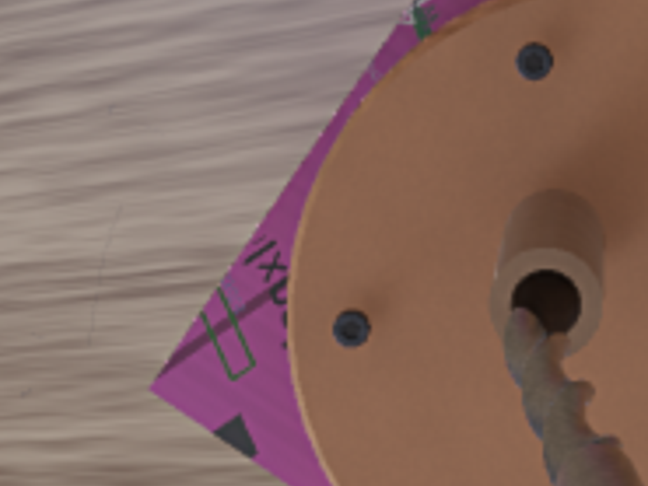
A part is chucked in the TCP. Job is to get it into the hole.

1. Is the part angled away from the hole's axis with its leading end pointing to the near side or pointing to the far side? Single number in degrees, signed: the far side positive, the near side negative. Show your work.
Leading end at (531, 336)
30 mm back along its center line: (569, 423)
If it were straight, that would be at (516, 440)
The difference has a component of 22.1 px to the near side
At about 11.7 px/mm, that's 22.1 / 11.7 = 1.9 mm
Its back end leans asin(1.9 / 30) = 4° that way, so its leading end points to the far side
Final answer: 4
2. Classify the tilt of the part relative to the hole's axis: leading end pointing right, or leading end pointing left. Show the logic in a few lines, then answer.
Leading end at (531, 336)
30 mm back along its center line: (569, 423)
If it were straight, that would be at (516, 440)
The difference has a component of 50.8 px right
At about 11.79 px/mm, that's 50.8 / 11.79 = 4.3 mm
Its back end leans asin(4.3 / 30) = 8° that way, so its leading end points left
Final answer: left
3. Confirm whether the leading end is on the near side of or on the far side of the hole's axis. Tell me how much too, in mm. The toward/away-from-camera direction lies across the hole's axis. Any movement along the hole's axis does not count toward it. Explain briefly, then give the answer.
Leading end at (531, 336), hole at (545, 304)
Gap along the axis ≈ 9.6 mm
Pushed straight in, it lands at (535, 308)
Its miss has a component of 5.5 px to the far side
Scale that way ≈ 9.71 px/mm
Offset = 5.5 / 9.71 = 0.6 mm
Final answer: far side, 0.6 mm
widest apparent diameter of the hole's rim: 72 px
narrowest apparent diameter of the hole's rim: 71 px
